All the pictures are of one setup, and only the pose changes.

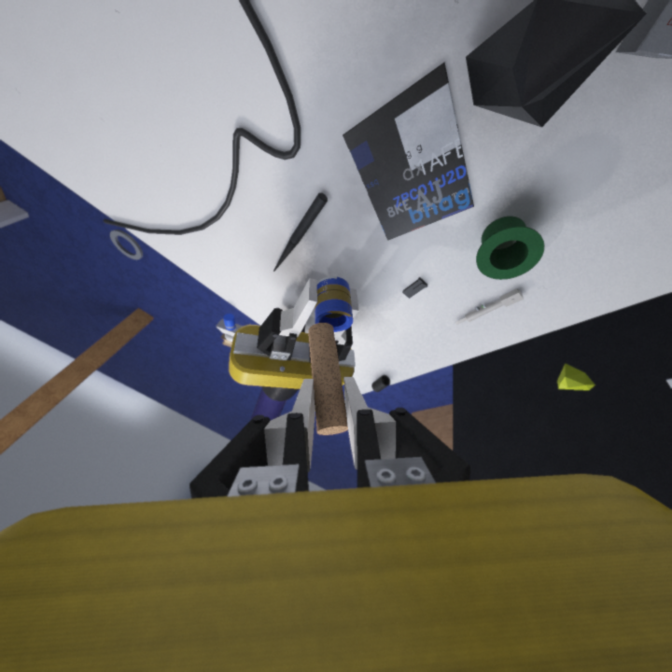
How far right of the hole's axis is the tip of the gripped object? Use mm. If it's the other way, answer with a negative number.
-10
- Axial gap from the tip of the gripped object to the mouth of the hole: 7 mm

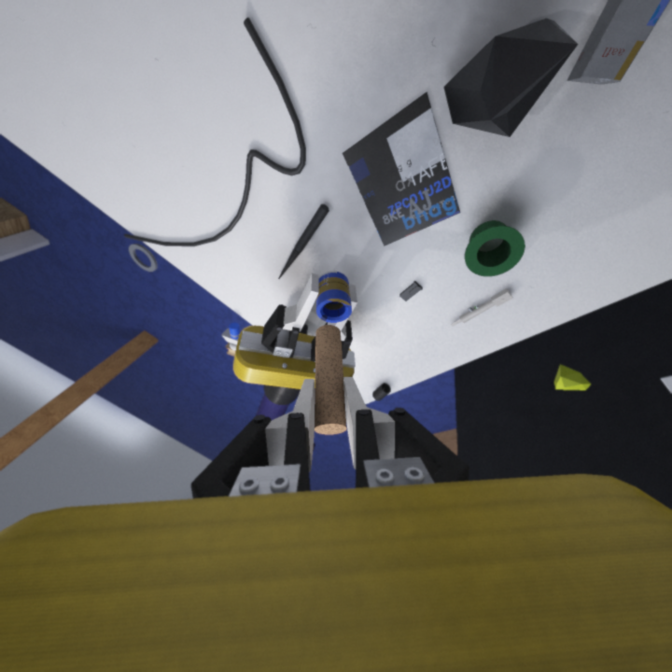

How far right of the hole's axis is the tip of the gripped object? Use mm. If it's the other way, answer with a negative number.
-5
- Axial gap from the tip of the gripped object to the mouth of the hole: 22 mm

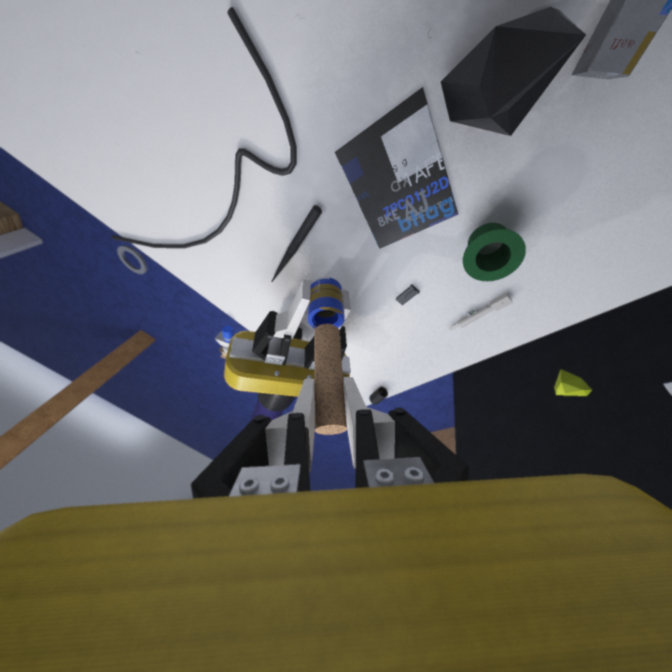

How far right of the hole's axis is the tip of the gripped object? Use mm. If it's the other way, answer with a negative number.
0
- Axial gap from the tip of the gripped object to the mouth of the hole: 11 mm

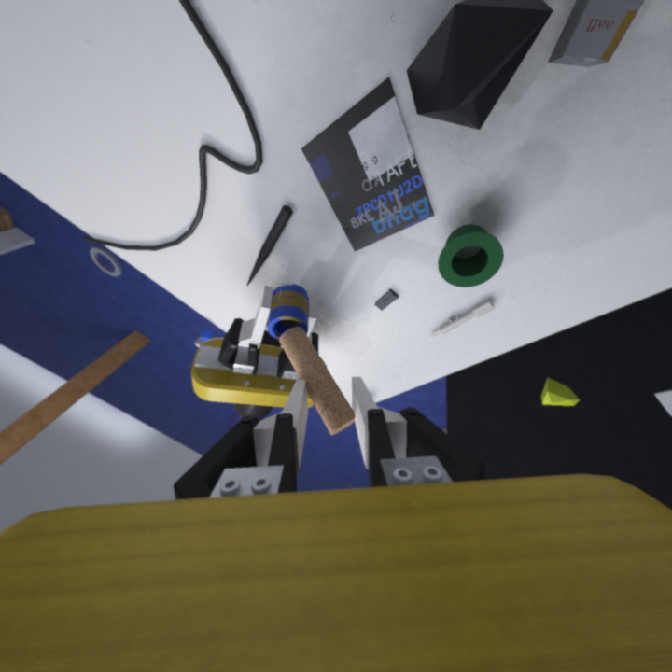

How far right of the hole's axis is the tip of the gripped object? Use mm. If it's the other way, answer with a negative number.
3
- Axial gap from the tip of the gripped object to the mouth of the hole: 4 mm

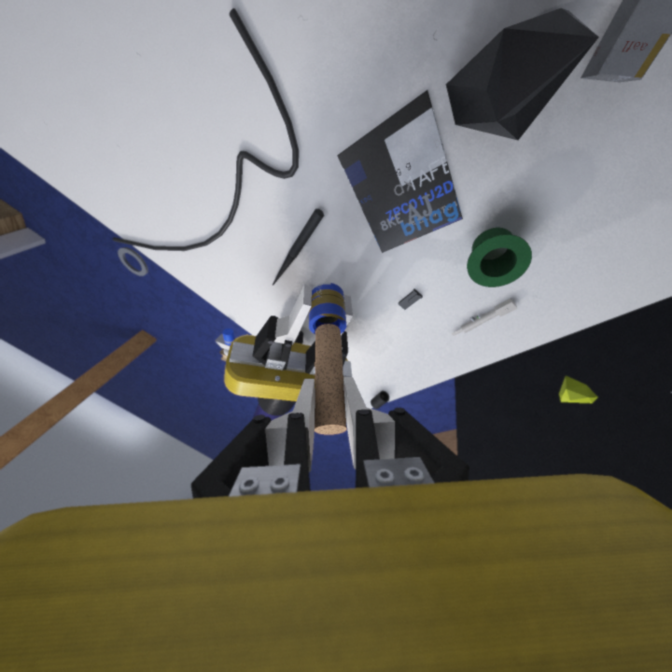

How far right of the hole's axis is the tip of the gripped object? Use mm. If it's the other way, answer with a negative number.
0
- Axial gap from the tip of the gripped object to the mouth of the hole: 5 mm

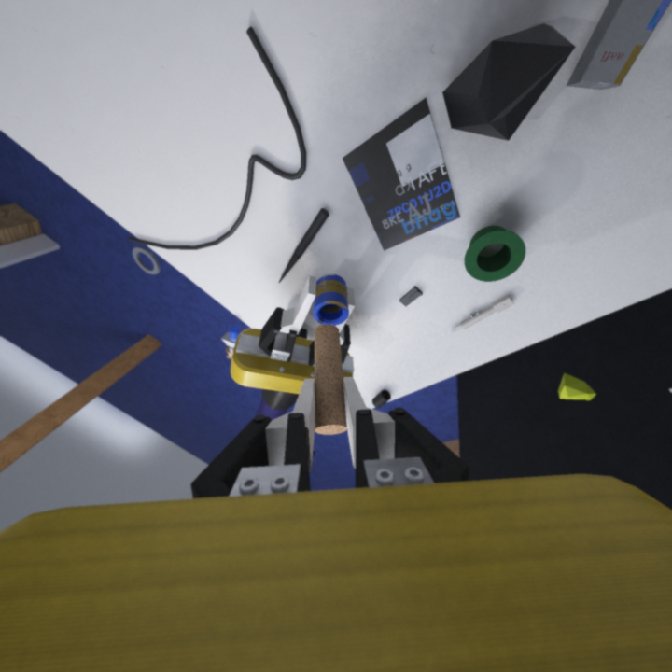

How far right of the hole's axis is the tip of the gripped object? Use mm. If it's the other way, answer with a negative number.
-3
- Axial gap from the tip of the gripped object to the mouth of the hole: 19 mm

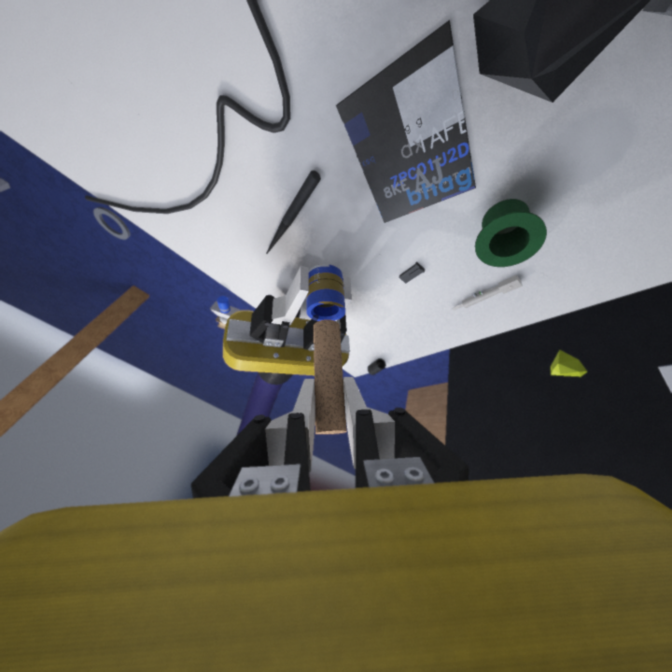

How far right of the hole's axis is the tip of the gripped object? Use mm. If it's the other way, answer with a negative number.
0
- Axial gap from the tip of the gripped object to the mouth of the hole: 11 mm
